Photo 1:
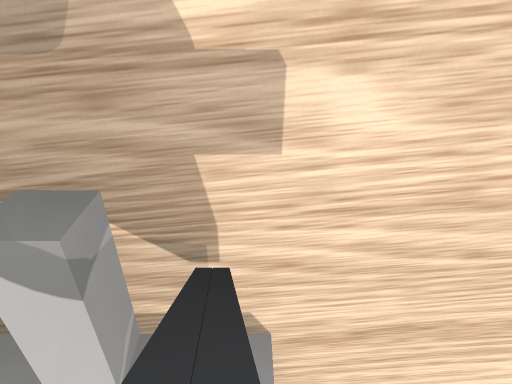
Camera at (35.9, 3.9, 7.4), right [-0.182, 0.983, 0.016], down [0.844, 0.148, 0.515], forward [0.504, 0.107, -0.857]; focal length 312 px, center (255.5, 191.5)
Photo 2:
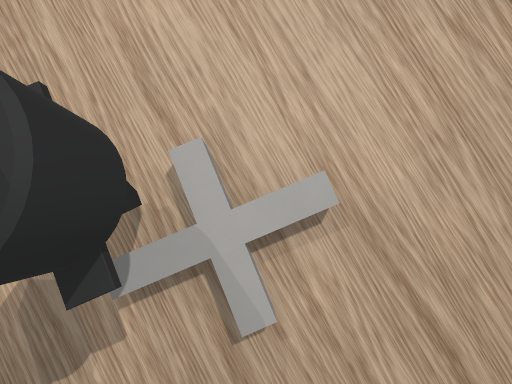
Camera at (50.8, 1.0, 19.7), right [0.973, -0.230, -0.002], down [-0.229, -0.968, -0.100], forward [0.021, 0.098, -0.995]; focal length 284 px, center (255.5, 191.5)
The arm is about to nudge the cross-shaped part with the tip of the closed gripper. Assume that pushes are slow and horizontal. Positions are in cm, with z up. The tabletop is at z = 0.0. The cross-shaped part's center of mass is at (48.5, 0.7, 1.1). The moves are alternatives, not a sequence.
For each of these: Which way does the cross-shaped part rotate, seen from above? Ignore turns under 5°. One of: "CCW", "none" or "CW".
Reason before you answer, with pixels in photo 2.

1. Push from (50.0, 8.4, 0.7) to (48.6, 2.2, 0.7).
Center of mass: (222, 232)
Path: (219, 118) to (220, 210)
Looking along the push, its line passes 0.2 cm right of the center of mass.
The fingertip meets that side 68° from head-on, so it slides along it, and the force ends up right of the center of mass.
That turns it counterclockwise.
Answer: CCW

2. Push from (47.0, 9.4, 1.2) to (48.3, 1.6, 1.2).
Center of mass: (222, 232)
Path: (172, 111) to (216, 220)
Looking along the push, its line passes 0.1 cm right of the center of mass.
That leaves almost no lever to turn it.
Answer: none

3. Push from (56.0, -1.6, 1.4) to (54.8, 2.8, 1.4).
Center of mass: (222, 232)
Path: (345, 242) to (310, 179)
Looking along the push, its line passes 6.6 cm right of the center of mass.
Pushing on the right turns it counterclockwise.
Answer: CCW

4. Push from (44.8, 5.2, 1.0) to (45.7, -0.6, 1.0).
Center of mass: (222, 232)
Path: (153, 180) to (185, 262)
Looking along the push, its line passes 2.9 cm right of the center of mass.
Pushing on the right turns it counterclockwise.
Answer: CCW

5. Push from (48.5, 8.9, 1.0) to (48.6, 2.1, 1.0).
Center of mass: (222, 232)
Path: (196, 115) to (220, 212)
Looking along the push, its line passes 0.1 cm left of the center of mass.
That leaves almost no lever to turn it.
Answer: none

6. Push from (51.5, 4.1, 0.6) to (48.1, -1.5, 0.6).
Center of mass: (222, 232)
Path: (255, 173) to (224, 268)
Looking along the push, its line passes 0.8 cm left of the center of mass.
Pushing on the left turns it clockwise.
Answer: CW

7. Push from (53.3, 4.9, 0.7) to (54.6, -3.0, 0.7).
Center of mass: (222, 232)
Path: (279, 156) to (328, 267)
Looking along the push, its line passes 5.4 cm left of the center of mass.
Pushing on the left turns it clockwise.
Answer: CW

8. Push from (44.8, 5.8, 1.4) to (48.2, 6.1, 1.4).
Center of mass: (222, 232)
Path: (150, 170) to (200, 153)
Looking along the push, its line passes 5.4 cm left of the center of mass.
Pushing on the left turns it clockwise.
Answer: CW
